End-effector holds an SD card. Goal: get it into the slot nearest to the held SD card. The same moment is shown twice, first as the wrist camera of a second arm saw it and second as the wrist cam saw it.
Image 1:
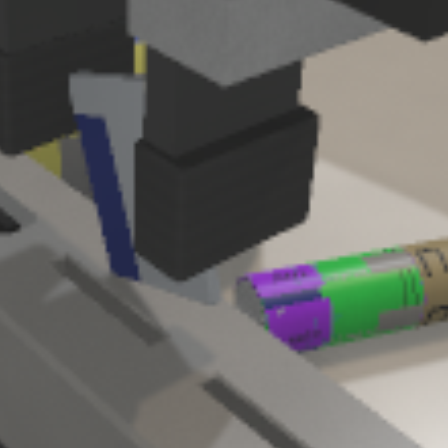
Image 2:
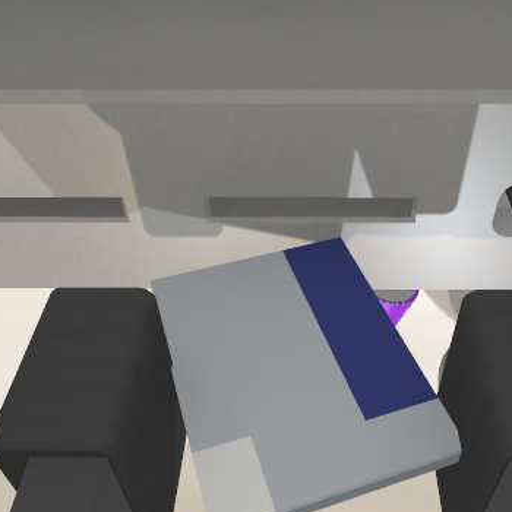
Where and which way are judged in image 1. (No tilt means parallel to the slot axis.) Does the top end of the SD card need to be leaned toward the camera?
Yes
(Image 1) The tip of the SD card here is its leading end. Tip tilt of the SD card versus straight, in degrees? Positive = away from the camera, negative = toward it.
-16°
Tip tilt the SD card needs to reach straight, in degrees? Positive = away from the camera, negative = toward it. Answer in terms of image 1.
+16°
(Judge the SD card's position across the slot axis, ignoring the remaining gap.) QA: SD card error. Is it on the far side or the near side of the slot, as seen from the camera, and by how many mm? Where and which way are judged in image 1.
Near side, 2.7 mm
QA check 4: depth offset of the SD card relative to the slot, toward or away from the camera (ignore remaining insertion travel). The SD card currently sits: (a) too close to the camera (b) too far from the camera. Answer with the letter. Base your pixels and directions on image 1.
a
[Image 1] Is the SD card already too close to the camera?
Yes
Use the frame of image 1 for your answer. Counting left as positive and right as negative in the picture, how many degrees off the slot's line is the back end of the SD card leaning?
12°
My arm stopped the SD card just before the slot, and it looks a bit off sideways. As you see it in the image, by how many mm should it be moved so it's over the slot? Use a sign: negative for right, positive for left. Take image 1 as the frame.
+8.7 mm
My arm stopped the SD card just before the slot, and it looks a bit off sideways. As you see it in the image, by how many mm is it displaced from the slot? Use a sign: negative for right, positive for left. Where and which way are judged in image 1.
-8.7 mm
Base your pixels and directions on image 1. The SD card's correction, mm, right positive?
-8.7 mm
